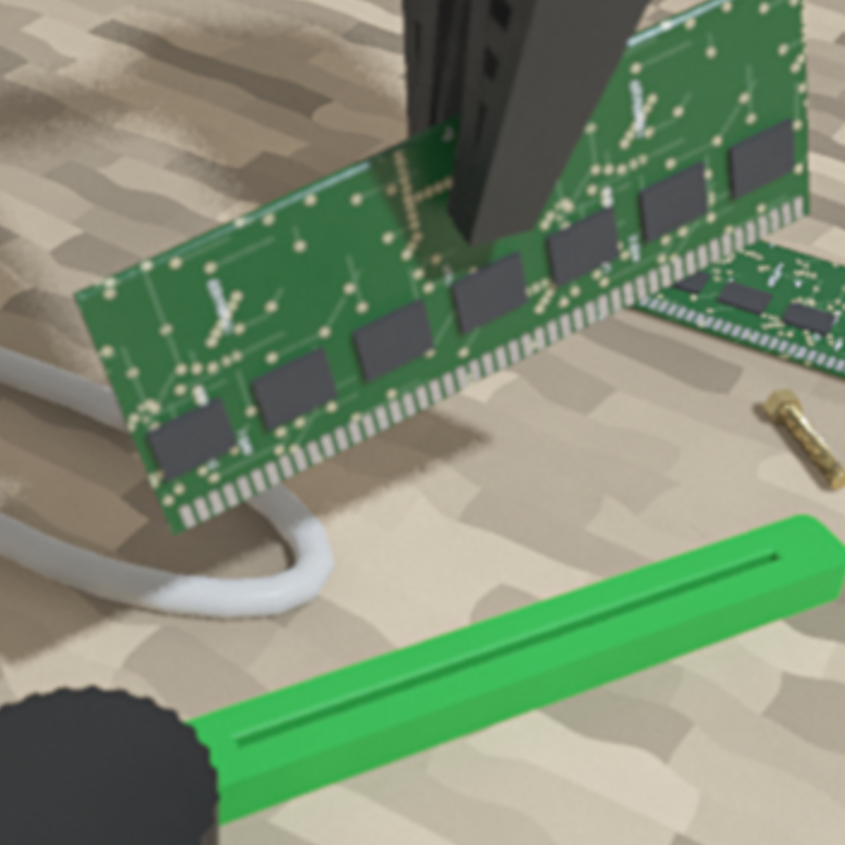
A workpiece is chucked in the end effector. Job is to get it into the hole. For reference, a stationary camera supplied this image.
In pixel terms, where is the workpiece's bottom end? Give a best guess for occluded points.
[505, 364]
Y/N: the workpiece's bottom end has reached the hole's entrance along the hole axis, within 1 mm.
no
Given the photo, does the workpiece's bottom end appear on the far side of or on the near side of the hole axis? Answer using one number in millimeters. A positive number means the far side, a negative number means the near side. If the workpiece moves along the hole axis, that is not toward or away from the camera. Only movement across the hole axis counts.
-6.9
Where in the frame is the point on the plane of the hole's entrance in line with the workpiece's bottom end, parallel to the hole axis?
[464, 661]
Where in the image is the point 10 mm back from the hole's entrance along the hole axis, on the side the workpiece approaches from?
[535, 594]
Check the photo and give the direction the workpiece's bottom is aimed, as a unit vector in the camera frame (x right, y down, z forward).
[0.18, 0.71, 0.68]
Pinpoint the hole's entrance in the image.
[528, 640]
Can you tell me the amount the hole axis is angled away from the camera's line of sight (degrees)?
45
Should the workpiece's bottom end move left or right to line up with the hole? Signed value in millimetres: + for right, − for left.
9.2
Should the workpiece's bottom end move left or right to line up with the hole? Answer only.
right
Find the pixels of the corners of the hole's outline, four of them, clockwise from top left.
[248, 731], [763, 553], [770, 560], [254, 741]
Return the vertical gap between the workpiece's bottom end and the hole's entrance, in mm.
57.0
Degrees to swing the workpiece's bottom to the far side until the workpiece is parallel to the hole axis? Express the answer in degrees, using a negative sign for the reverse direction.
-8
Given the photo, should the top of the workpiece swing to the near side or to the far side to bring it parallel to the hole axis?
far side
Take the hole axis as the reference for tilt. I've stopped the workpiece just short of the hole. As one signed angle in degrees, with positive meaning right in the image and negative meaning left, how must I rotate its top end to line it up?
14°
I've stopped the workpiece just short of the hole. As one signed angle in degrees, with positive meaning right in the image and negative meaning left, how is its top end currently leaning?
-14°
